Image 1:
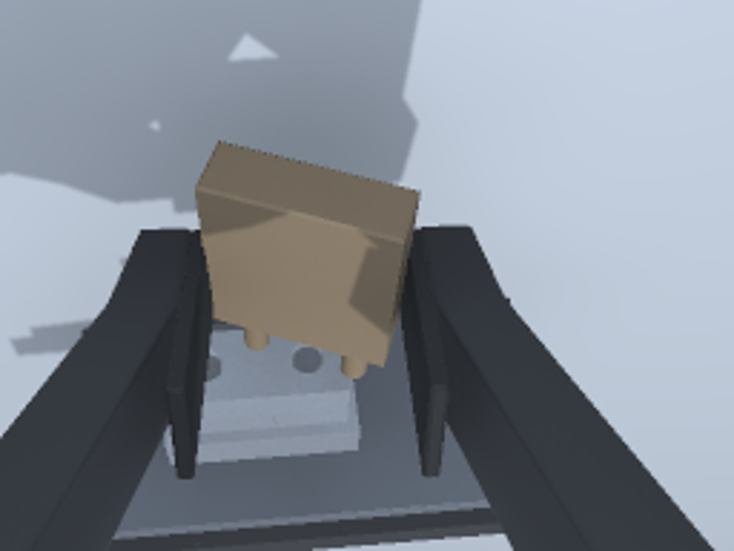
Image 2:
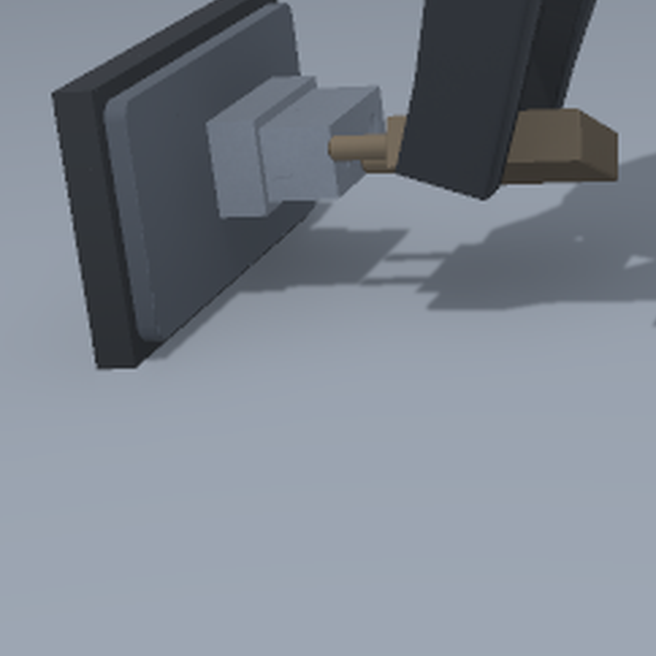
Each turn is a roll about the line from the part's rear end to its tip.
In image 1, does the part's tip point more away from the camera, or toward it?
Away

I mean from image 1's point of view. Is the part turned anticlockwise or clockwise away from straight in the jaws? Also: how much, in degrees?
Clockwise, 18 deg

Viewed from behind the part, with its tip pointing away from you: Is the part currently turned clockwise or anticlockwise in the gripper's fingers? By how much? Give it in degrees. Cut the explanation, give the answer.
Clockwise, 18 deg

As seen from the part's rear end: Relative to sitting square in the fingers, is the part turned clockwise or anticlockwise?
Clockwise

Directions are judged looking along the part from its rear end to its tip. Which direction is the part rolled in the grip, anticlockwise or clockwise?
Clockwise
